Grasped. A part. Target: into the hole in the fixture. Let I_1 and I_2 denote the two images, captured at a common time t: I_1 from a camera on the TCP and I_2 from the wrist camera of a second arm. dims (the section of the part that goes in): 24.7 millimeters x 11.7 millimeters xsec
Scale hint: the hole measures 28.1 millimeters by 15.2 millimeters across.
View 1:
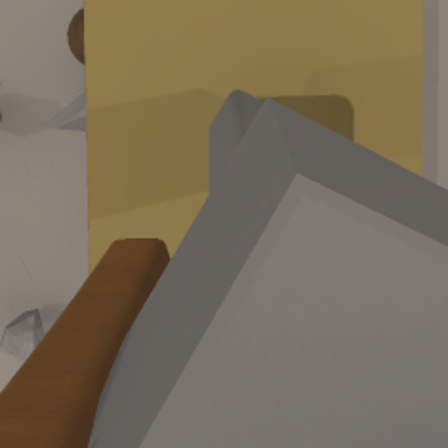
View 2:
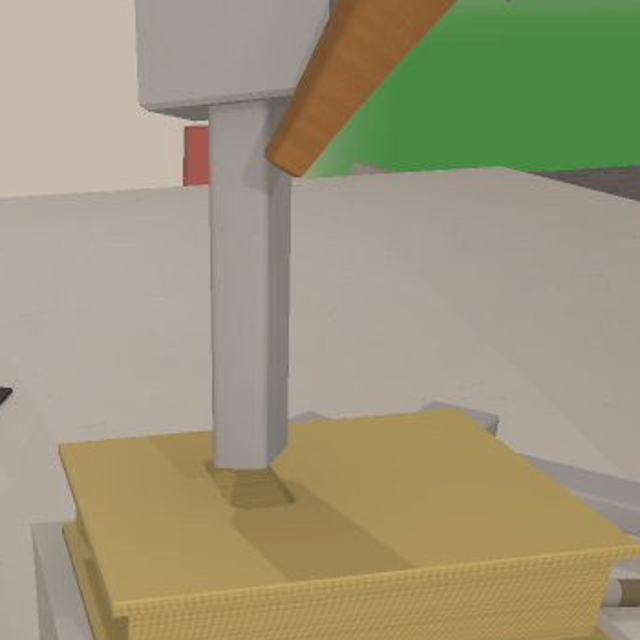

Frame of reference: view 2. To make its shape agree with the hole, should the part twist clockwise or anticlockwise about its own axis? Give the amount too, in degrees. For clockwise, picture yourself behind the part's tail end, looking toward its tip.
30.8 degrees anticlockwise
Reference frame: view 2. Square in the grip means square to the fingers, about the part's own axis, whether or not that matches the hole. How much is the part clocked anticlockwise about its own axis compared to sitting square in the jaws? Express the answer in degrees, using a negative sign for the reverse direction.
-30.8
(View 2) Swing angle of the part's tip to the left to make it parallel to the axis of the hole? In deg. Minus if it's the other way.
3.6
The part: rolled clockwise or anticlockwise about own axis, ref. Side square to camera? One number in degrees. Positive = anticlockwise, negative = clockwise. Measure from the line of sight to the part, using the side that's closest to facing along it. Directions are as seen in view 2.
-13.3
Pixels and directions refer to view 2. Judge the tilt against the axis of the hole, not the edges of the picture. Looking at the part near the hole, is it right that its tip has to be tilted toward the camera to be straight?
No
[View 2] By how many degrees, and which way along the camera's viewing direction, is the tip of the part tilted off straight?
10.0° toward the camera
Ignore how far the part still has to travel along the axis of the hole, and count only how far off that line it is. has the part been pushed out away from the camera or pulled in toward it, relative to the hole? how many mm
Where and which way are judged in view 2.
pulled in toward the camera, 4.5 mm
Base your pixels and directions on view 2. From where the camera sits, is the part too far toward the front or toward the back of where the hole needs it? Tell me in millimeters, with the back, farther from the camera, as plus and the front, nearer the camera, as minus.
-4.5 mm
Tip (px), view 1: (269, 135)
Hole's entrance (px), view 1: (292, 129)
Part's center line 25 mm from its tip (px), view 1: (280, 170)
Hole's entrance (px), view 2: (248, 479)
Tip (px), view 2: (251, 455)
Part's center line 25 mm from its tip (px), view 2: (251, 339)
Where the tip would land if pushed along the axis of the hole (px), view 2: (249, 487)
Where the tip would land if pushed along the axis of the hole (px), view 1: (273, 125)
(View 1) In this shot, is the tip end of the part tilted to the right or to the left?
It's tilted to the left.
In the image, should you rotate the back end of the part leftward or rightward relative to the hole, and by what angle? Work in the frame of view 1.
Leftward, 10.1°
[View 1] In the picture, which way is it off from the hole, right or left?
left
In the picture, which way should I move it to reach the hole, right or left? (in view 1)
right
